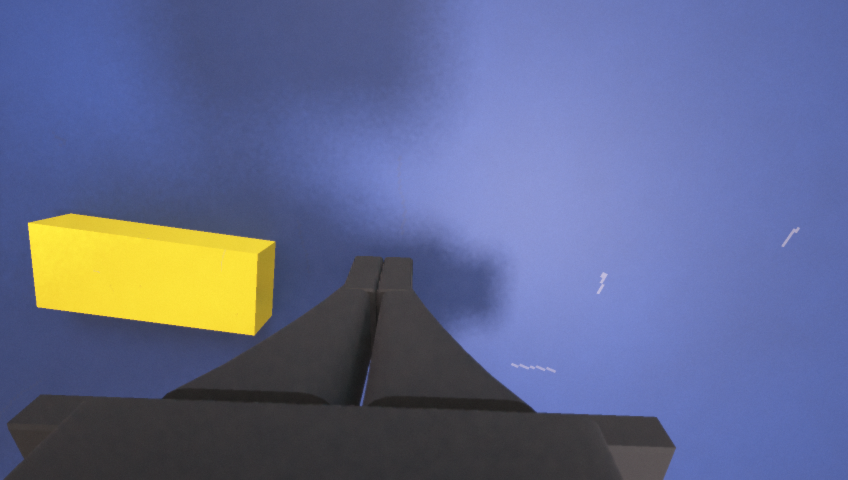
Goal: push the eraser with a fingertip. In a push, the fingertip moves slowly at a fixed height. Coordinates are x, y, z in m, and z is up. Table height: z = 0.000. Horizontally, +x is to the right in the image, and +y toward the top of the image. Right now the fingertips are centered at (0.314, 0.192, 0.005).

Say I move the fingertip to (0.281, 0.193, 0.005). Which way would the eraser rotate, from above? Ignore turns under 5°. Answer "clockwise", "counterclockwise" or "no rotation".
no rotation

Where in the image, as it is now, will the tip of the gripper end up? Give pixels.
(254, 283)
